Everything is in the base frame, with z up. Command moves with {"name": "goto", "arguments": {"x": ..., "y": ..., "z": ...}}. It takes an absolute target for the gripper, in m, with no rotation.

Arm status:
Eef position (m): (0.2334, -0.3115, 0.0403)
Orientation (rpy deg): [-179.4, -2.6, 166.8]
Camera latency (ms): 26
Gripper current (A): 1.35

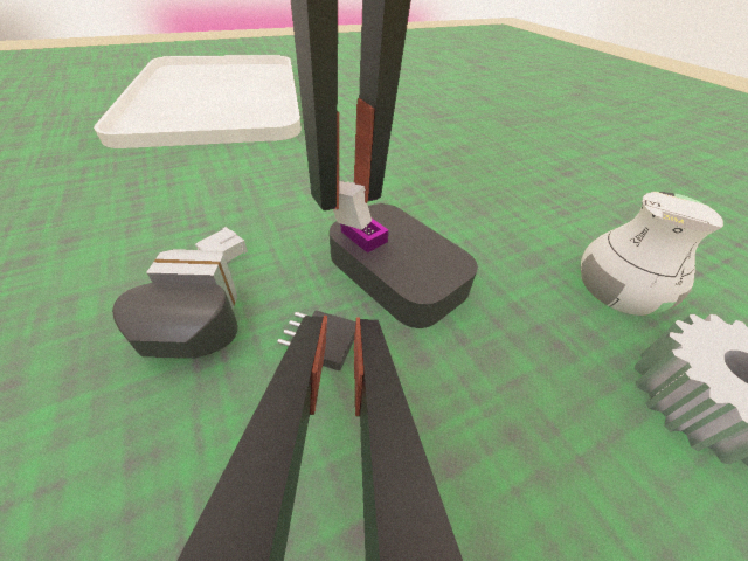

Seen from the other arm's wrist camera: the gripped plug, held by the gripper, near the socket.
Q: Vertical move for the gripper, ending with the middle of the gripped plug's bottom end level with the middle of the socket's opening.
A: {"name": "goto", "arguments": {"x": 0.2334, "y": -0.3115, "z": 0.0367}}
